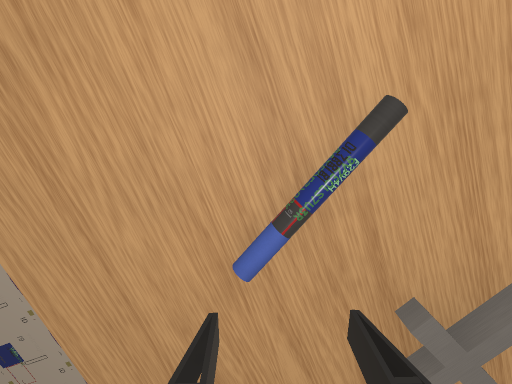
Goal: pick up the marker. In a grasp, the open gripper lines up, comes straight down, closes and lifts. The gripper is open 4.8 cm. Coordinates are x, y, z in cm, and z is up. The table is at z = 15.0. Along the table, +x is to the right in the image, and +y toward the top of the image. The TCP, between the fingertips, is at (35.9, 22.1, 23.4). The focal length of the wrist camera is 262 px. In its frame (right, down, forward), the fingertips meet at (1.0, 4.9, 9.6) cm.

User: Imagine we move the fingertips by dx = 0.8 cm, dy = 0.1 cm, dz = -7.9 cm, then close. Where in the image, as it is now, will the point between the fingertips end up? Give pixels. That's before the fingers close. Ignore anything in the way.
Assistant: (280, 233)

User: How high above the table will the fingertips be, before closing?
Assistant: 0.6 cm

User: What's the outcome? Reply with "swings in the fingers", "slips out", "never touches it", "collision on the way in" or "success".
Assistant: success

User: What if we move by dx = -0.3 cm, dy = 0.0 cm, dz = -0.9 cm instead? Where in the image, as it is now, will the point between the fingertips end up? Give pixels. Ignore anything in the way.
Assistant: (273, 309)

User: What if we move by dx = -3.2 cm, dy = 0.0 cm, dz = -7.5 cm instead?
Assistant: (218, 237)

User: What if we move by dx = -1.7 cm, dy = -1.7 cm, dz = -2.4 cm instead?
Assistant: (239, 319)

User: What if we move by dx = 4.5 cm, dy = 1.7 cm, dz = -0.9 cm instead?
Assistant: (397, 270)

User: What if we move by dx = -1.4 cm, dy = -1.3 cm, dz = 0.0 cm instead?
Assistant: (246, 355)

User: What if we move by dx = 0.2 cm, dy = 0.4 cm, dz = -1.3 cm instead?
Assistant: (284, 293)

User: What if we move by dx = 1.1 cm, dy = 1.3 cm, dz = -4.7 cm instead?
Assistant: (294, 237)
